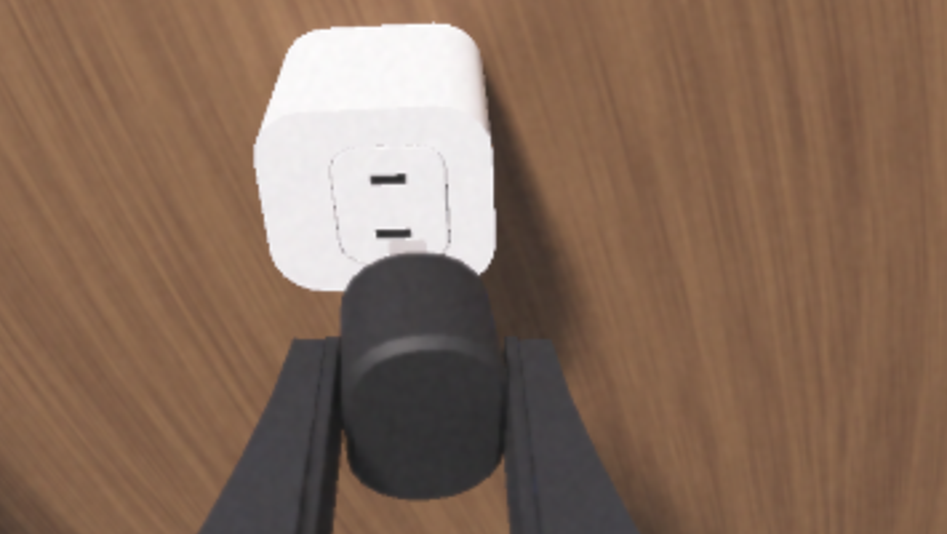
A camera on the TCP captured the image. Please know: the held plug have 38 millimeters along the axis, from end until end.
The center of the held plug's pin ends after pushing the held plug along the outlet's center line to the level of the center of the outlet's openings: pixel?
[410, 200]
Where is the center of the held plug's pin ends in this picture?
[407, 273]
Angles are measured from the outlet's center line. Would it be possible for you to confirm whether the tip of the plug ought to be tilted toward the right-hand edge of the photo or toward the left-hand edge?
It ought to be tilted toward the right-hand edge.
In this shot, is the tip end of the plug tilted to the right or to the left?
It's tilted to the left.
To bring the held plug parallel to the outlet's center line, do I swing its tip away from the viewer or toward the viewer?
toward
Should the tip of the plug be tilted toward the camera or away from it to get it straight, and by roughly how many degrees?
Toward the camera, 3°
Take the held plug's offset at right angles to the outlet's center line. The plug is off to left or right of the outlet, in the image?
Right
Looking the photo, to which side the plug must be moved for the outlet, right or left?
Left
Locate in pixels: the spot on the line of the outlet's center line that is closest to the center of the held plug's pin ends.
[385, 280]
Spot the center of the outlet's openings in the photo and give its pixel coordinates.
[391, 207]
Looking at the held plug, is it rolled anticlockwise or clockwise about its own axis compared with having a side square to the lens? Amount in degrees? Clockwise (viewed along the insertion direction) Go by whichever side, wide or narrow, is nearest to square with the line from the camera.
clockwise, 5°
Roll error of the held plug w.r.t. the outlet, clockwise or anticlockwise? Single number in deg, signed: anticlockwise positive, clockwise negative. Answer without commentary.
-3
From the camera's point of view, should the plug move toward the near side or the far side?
Toward the far side.
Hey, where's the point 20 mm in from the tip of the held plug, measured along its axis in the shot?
[416, 347]
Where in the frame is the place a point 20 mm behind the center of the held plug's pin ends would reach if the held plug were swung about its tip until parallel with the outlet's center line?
[404, 353]
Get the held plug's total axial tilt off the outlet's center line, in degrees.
6°
